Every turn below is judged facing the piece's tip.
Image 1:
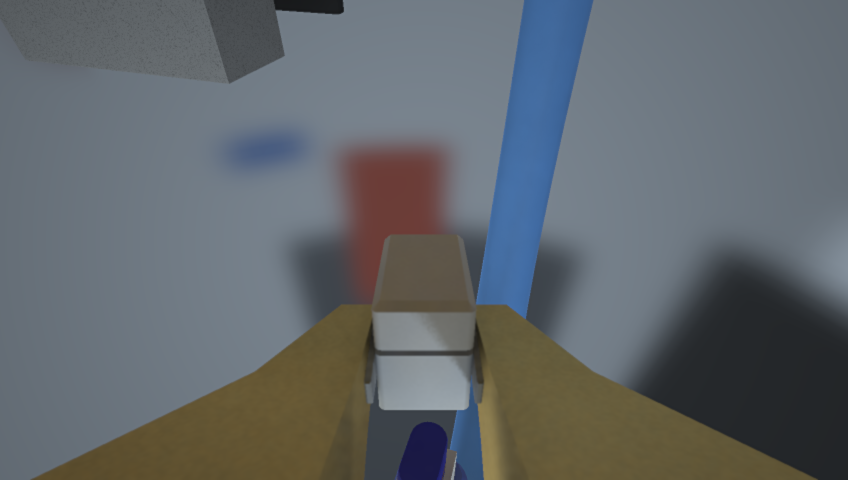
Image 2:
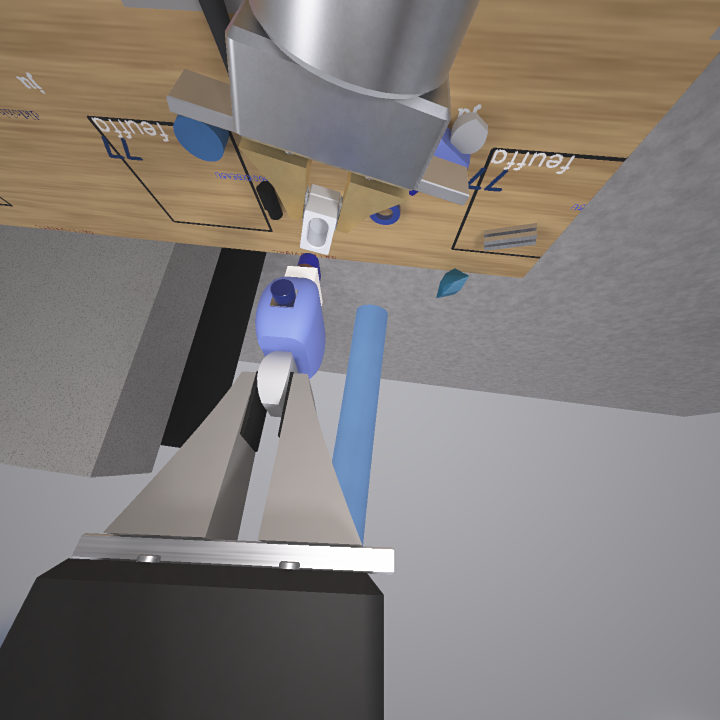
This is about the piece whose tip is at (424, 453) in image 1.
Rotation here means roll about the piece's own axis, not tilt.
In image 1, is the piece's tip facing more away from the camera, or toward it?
Toward

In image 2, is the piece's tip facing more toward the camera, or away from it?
Away
